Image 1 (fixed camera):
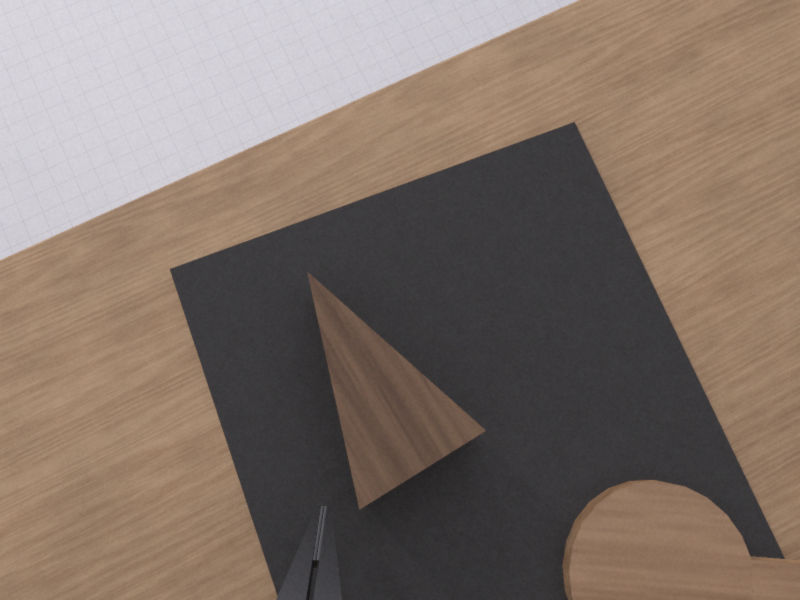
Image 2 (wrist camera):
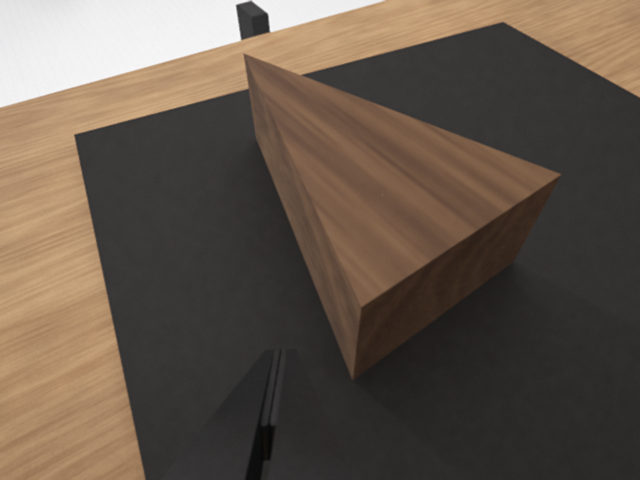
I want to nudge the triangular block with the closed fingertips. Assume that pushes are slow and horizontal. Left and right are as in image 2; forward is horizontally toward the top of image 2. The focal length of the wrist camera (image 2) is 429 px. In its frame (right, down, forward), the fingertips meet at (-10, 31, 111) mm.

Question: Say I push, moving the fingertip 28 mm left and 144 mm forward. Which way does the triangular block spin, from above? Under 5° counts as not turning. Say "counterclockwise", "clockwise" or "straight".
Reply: straight
